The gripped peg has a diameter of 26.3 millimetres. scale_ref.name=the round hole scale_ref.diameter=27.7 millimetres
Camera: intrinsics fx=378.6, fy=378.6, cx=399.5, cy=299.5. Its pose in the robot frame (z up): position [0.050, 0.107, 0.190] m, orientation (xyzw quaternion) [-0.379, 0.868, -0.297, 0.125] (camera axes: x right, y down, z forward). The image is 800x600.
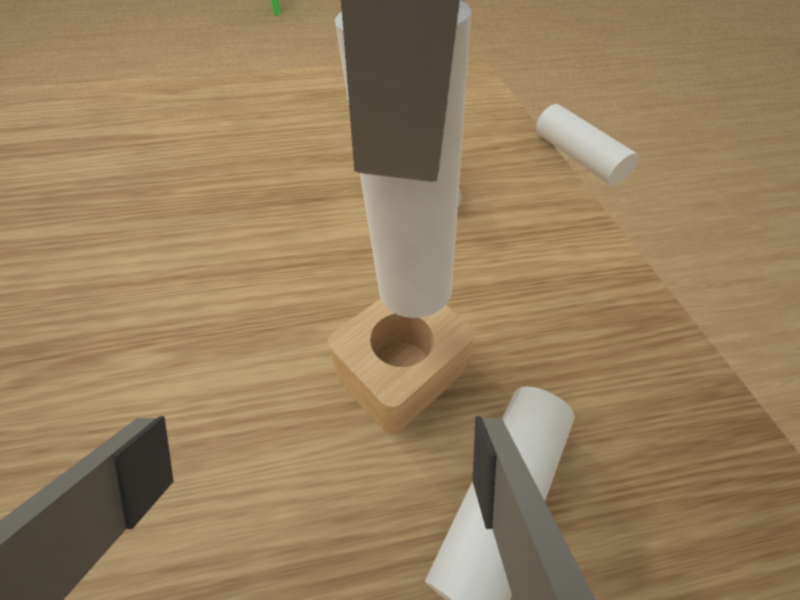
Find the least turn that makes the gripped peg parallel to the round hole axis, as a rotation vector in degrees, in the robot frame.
[2, -4, 0]
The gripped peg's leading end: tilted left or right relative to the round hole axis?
right
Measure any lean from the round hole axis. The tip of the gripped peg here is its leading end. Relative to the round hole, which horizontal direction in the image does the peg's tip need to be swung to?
Left
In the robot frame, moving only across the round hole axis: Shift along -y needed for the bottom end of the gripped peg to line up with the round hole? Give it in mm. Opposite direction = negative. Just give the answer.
-3
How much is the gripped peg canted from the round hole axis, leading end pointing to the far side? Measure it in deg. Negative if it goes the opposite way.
-1
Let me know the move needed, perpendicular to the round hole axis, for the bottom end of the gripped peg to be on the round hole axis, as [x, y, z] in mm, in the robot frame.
[3.5, 2.9, 0.0]
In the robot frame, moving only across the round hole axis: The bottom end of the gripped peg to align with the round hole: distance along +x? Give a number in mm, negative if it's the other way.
3
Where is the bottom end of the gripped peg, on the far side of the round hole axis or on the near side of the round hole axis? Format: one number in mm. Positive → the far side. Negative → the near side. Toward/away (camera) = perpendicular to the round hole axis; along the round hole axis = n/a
0
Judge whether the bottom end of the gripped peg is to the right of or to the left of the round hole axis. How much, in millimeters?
right, 5 mm
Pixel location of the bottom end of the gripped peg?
(415, 288)
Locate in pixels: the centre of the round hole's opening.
(401, 338)
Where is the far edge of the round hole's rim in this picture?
(403, 312)
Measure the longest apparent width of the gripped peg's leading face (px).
72 px
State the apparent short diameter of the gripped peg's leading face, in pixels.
55 px
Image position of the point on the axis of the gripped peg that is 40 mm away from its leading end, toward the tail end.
(411, 195)
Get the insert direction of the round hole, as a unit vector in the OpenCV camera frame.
[-0.01, 0.61, 0.79]
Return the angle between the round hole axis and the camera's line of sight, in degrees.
32°
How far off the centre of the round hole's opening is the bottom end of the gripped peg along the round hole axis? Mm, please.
35 mm
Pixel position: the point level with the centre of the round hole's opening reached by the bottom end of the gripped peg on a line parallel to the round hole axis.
(412, 339)
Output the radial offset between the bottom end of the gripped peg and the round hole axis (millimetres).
5 mm
